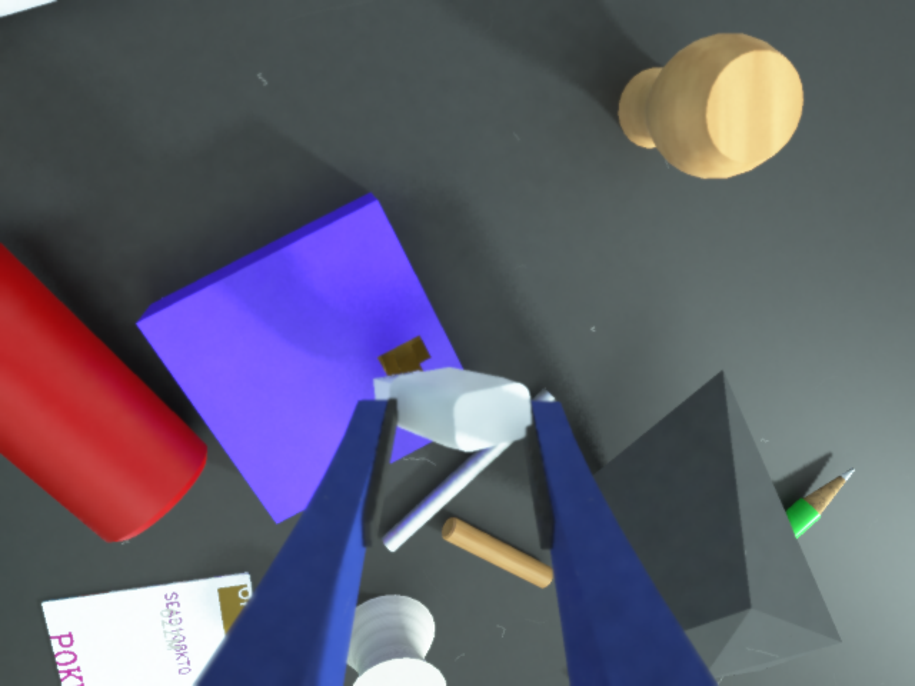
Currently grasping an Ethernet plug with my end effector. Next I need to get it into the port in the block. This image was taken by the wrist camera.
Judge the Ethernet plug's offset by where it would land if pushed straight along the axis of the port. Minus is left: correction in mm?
4 mm

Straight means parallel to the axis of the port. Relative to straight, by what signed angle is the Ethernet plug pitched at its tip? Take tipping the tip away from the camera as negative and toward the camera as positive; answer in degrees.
-7°

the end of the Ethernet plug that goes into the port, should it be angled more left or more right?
right

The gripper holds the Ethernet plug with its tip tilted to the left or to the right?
The tip is tilted to the left.

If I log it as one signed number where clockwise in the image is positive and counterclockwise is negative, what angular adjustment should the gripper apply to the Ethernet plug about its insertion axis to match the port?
-25°

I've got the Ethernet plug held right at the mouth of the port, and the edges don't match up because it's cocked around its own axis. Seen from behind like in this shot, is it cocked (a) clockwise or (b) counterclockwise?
a

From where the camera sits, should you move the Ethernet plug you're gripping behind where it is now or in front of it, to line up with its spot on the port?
In front

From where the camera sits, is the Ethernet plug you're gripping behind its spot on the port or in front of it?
Behind

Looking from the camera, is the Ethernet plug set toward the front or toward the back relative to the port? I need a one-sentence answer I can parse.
It is set toward the back.
